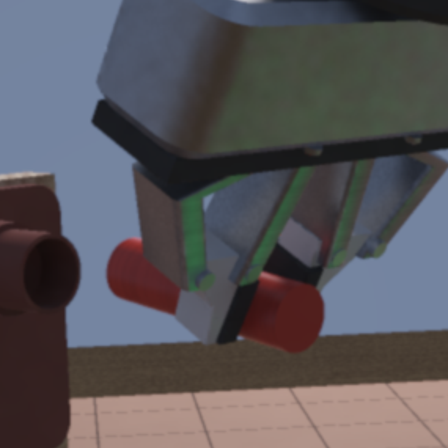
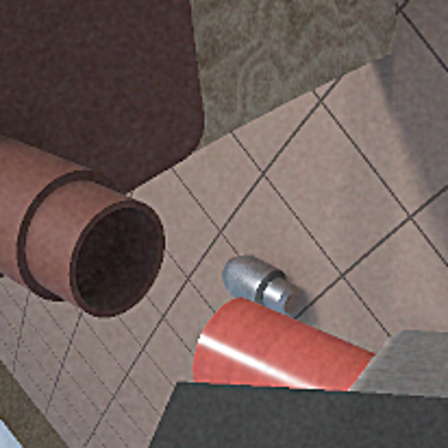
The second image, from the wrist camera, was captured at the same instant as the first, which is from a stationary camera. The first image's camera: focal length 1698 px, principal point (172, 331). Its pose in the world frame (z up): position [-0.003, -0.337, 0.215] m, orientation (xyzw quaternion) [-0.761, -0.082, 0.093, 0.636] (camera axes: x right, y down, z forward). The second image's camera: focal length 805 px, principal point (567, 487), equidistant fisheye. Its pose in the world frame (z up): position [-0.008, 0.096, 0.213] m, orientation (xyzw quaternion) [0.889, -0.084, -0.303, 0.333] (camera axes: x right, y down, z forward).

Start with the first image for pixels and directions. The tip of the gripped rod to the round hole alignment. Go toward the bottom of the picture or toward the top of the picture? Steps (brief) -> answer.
Tip at (130, 268), round hole at (50, 273)
Gap along the axis ≈ 33.2 mm
Pushed straight in, it lands at (44, 259)
Its miss has a component of 12.9 px toward the top of the picture
Scale that way ≈ 3.78 px/mm
Offset = 12.9 / 3.78 = 3.4 mm
Answer: down

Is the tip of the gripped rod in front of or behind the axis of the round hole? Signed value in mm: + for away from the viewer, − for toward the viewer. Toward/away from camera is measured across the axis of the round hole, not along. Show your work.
The first image: tip at (130, 268), round hole at (50, 273)
The second image: tip at (226, 347), round hole at (118, 259)
Let g be the gap along the axis, d the offset away from the first image's camera, and s the offset downward in the first image
s ≈ -3.4 mm
In the first image it looks 19.7 mm out along the axis: 0.66 g + 0.75 d = 19.7
In the second image it looks 21.2 mm out along the axis: 0.65 g - 0.49 d + 0.57 s = 21.2
Solving: g = 33.3 mm, d = -3.0 mm
Answer: -3.0

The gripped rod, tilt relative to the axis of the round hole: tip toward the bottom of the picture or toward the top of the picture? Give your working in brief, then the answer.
Tip at (130, 268)
50 mm back along its center line: (269, 309)
If it were straight, that would be at (280, 284)
The difference has a component of 26.5 px toward the bottom of the picture
At about 4.36 px/mm, that's 26.5 / 4.36 = 6.1 mm
Its back end leans asin(6.1 / 50) = 7° that way, so its tip points toward the top of the picture
Answer: up
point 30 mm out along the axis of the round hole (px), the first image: (128, 282)
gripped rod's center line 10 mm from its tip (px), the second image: (277, 370)
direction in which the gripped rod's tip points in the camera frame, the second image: [-0.91, -0.41, 0.11]
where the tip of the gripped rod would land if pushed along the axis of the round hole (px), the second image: (104, 281)

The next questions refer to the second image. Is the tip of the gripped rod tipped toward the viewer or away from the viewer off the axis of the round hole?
toward

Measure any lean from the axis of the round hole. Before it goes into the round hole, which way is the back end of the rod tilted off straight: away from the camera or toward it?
The back end is tilted 7° away from the camera.
